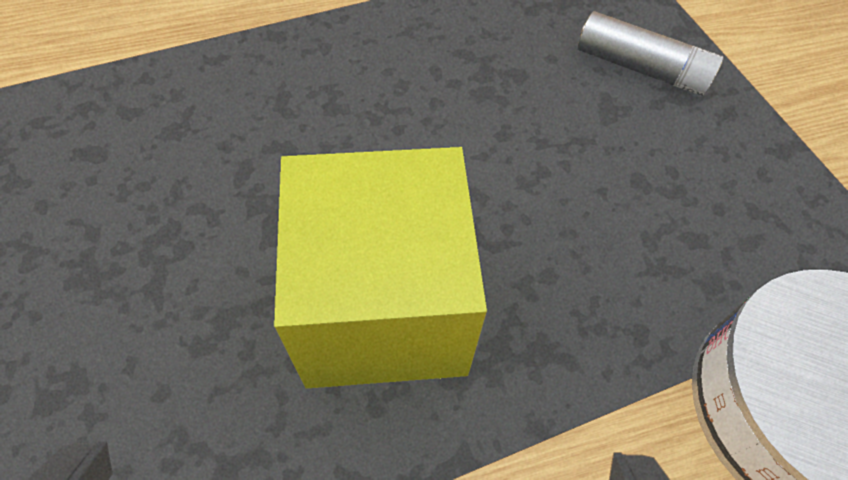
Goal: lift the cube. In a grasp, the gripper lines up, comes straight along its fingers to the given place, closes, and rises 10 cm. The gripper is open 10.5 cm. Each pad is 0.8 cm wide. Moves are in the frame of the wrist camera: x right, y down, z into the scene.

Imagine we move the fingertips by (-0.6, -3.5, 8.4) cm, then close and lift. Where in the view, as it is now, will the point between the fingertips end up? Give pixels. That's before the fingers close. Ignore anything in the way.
(370, 274)

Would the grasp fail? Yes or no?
No
